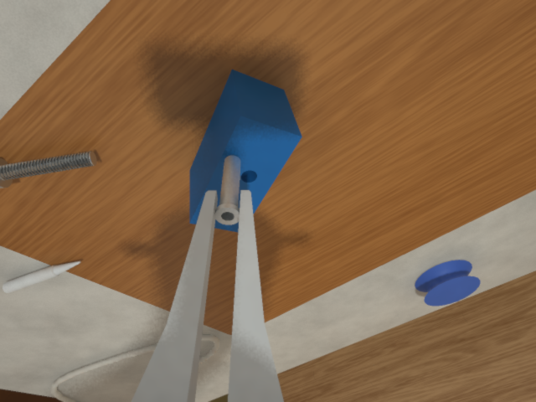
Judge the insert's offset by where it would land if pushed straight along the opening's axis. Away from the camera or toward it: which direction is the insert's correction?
Away from the camera.

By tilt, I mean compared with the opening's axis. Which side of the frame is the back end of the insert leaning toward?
Left

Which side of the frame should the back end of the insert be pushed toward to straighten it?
Right

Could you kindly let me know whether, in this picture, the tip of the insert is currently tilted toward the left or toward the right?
The tip is tilted toward the right.

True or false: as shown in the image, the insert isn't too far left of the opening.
False
